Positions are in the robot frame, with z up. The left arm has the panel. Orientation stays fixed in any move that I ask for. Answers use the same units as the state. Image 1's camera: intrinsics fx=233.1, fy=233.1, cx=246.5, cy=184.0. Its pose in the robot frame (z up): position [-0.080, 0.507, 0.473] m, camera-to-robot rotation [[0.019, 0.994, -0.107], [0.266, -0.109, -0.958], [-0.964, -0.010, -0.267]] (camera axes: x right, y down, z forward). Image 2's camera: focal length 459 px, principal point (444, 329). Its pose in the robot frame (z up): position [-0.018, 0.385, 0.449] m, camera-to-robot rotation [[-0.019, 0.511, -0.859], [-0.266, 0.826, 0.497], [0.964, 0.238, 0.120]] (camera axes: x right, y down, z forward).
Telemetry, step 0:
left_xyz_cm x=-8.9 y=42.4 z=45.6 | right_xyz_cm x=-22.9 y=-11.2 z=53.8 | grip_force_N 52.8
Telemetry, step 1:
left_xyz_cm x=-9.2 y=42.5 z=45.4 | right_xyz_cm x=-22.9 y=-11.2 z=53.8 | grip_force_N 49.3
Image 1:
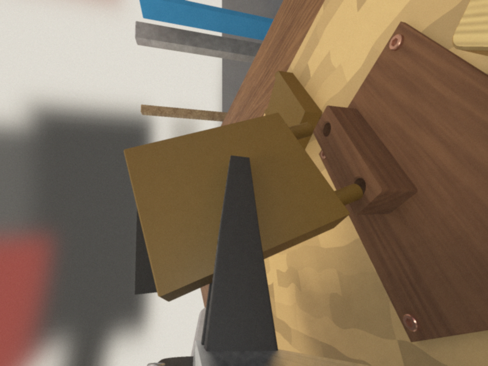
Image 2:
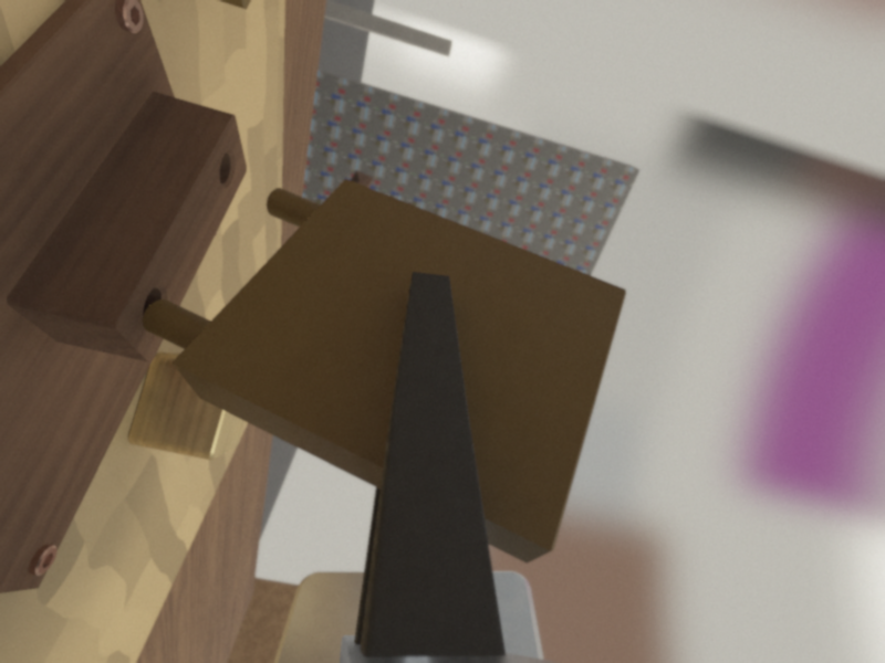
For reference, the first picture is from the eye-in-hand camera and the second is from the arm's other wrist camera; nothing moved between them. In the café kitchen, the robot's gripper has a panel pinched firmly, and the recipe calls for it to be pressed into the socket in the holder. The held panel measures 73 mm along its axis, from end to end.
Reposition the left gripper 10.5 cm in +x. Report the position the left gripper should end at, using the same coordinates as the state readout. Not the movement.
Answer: x=1.3 y=42.5 z=45.4

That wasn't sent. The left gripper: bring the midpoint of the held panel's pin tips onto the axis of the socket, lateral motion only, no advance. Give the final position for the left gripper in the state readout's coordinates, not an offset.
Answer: x=-9.4 y=42.3 z=45.4

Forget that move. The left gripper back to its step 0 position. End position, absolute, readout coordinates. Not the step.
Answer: x=-8.9 y=42.4 z=45.6
